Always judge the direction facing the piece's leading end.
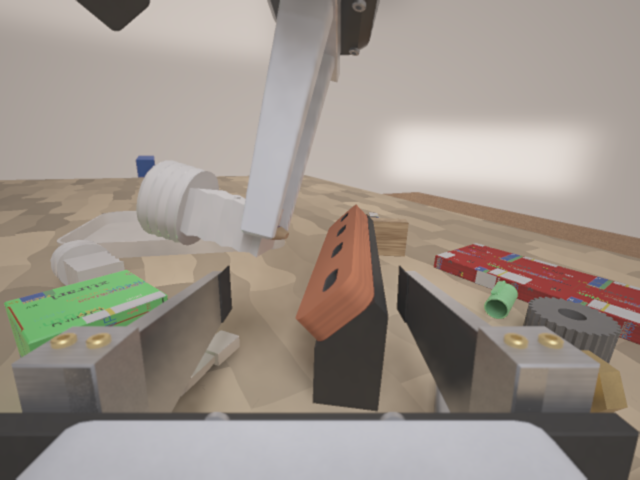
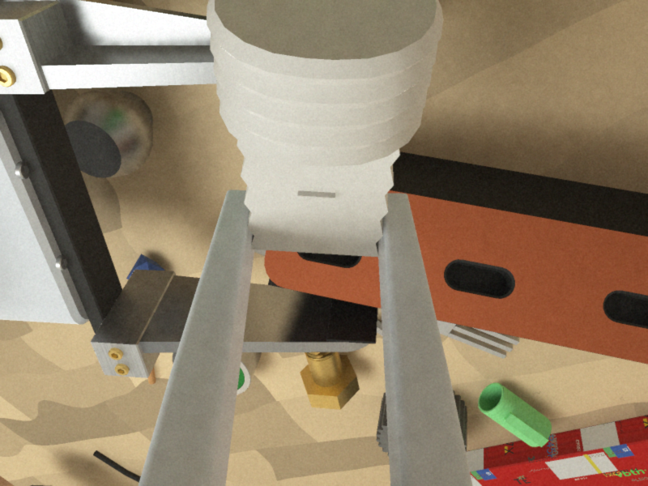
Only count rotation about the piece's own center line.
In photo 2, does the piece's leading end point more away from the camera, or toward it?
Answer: Away

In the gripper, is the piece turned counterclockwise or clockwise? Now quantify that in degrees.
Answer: 2 deg counterclockwise
